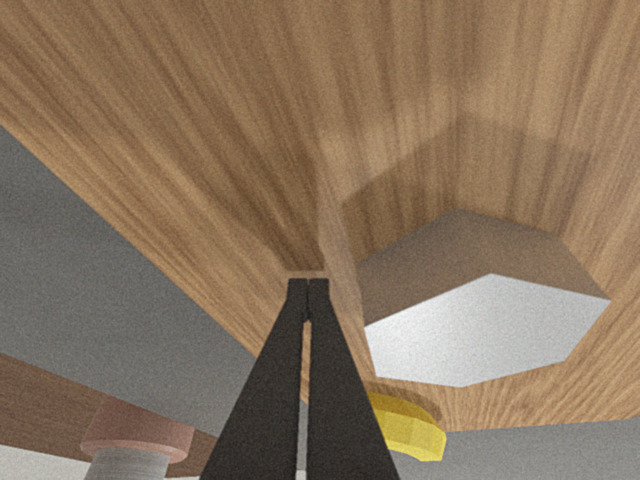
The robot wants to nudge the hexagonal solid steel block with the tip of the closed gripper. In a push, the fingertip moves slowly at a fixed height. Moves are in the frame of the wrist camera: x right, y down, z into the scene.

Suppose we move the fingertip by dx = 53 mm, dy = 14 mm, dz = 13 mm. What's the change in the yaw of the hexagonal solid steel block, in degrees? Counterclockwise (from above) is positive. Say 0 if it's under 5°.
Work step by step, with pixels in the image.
The push goes from (309, 284) to (436, 311).
In the image, it goes mostly right.
The center of mass is at (458, 311). Projected to the push's height, it's at (452, 293).
The push's line passes below the center of mass.
Pushing right, below the center of mass, turns it counterclockwise.
Answer: 19
